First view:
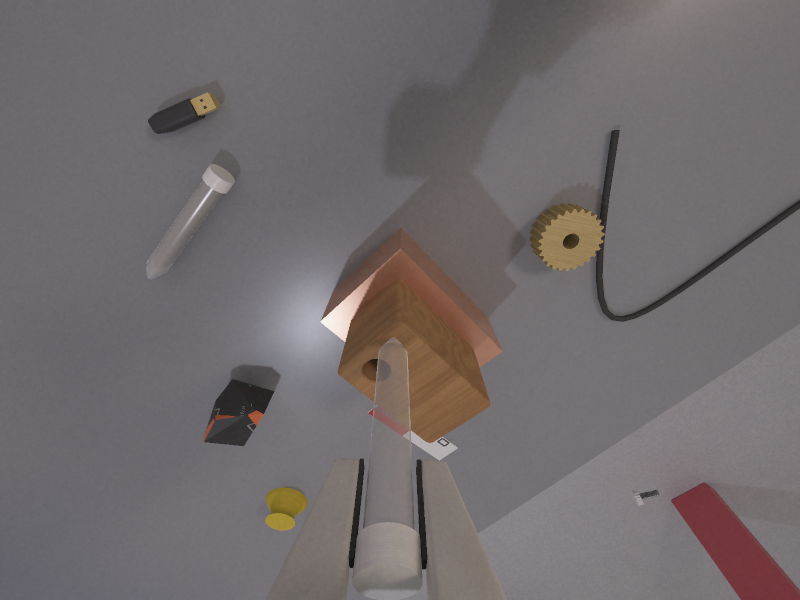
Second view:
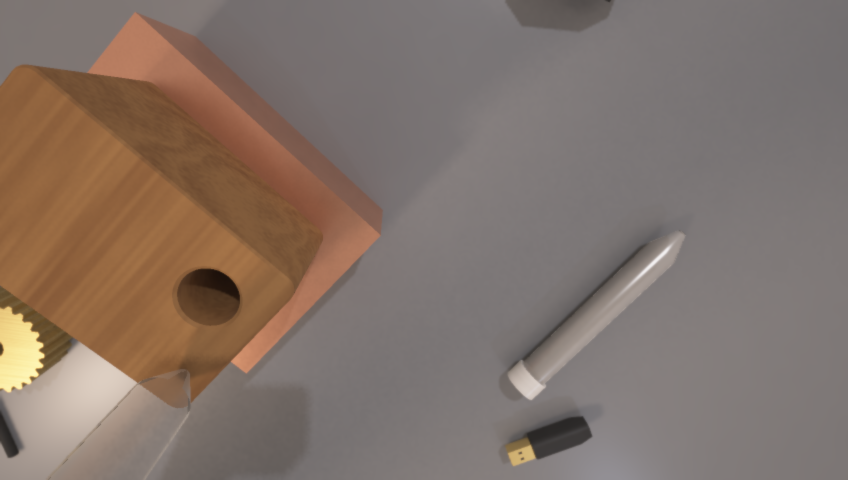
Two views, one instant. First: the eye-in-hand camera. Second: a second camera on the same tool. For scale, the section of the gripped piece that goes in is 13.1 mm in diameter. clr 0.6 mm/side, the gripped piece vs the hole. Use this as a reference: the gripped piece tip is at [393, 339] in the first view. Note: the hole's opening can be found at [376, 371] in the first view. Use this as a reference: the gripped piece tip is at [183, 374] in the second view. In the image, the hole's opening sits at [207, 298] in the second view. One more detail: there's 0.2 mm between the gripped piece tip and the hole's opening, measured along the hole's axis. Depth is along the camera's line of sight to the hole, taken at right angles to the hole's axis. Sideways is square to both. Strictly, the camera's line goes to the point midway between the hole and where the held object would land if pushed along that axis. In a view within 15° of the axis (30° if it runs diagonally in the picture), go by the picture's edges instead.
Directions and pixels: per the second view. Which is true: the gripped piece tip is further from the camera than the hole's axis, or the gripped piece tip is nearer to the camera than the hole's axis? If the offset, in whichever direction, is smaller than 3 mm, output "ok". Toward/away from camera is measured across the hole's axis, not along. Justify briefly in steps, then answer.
The second view: leading end at [183, 374], hole at [207, 298]
The first view: leading end at [393, 339], hole at [376, 371]
Let g be the gap along the axis, d the offset away from the second view's camera, and s the offset to the right in the second view
s ≈ 7.4 mm
In the second view it looks 16.7 mm out along the axis: 0.49 g + 0.87 d - 0.05 s = 16.7
In the first view it looks -15.4 mm out along the axis: 0.63 g - 0.61 d - 0.48 s = -15.4
Solving: g = 0.1 mm, d = 19.6 mm
Final answer: Further
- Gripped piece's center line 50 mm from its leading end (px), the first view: [391, 419]
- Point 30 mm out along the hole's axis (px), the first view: [371, 416]
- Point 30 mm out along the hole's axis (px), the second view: [141, 364]
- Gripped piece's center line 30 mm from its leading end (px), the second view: [110, 464]
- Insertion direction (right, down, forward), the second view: [-0.05, -0.26, 0.97]
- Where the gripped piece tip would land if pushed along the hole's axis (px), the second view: [183, 374]
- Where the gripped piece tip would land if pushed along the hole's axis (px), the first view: [393, 339]
